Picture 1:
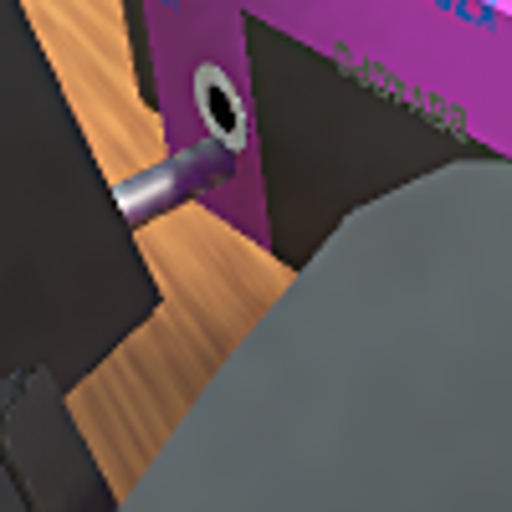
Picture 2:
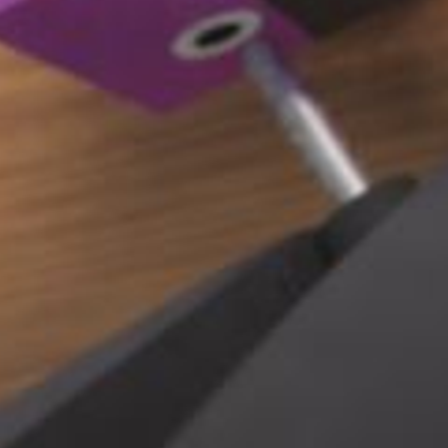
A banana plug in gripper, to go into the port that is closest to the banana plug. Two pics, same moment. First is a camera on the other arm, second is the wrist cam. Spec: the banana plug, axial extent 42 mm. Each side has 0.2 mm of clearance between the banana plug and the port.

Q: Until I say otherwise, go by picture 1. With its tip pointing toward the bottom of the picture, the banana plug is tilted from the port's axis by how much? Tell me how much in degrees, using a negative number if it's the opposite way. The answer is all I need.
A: -3

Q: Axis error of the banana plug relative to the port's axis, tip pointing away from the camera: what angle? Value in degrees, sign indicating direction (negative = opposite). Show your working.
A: If it were straight, the banana plug would be seen about 65° from end-on
It's seen about 54° from end-on
Its back end leans 65 - 54 = 11° nearer to the camera, so its tip points further from the camera
Answer: 11
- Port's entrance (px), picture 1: (221, 108)
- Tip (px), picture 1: (223, 156)
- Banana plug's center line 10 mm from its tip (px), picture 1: (134, 202)
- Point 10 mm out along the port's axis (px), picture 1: (118, 151)
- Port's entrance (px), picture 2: (217, 34)
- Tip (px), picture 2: (257, 48)
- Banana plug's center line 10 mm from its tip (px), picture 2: (316, 137)
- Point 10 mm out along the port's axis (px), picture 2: (259, 138)
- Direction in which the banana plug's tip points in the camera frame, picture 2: [-0.56, -0.76, 0.33]
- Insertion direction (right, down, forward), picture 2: [-0.40, -0.88, 0.27]
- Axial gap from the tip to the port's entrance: 1.5 mm
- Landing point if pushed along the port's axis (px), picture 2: (251, 33)
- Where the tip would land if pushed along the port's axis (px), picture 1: (238, 149)
